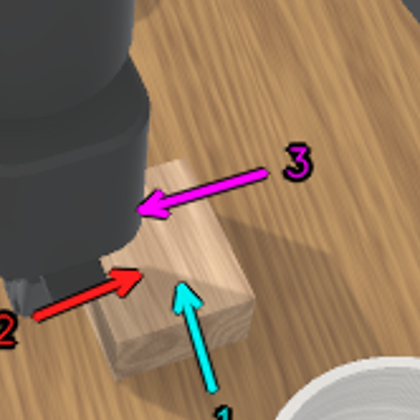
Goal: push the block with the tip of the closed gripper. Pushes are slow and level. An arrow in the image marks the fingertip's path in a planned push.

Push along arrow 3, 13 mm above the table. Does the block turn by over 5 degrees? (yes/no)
yes
